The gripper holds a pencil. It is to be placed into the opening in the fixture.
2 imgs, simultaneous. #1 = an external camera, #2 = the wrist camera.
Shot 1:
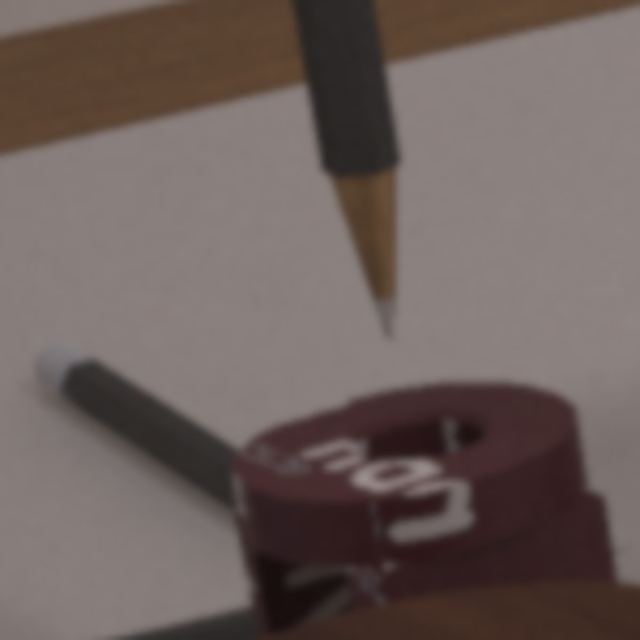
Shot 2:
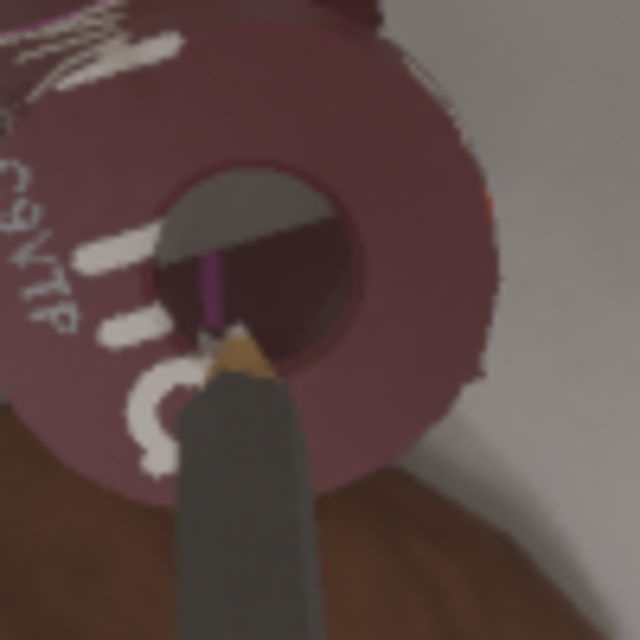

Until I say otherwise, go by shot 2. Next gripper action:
It's lined up and straight, so guide it straight in.
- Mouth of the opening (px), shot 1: [418, 435]
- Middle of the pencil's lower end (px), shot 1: [391, 340]
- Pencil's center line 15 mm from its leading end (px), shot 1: [366, 195]
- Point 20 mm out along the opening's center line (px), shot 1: [386, 246]
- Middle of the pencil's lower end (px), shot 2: [238, 330]
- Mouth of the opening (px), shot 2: [253, 271]
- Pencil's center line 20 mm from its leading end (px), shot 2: [243, 442]
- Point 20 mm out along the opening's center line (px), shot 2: [259, 373]
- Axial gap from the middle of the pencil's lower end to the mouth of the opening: 10.5 mm
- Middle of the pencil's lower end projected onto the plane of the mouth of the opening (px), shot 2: [236, 278]
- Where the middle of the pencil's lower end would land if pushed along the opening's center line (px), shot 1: [408, 438]
